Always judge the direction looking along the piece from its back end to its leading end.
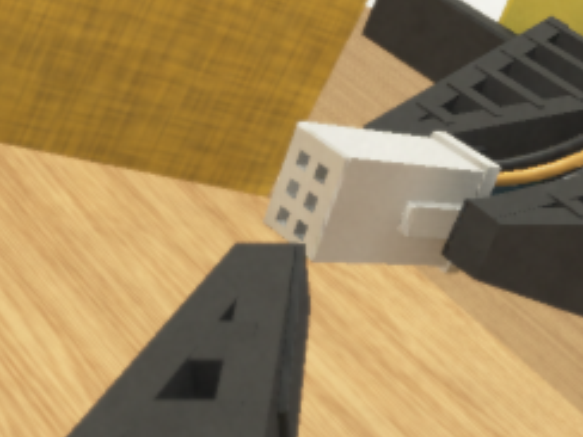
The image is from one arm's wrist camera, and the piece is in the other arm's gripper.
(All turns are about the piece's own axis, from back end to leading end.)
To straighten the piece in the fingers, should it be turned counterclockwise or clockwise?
counterclockwise
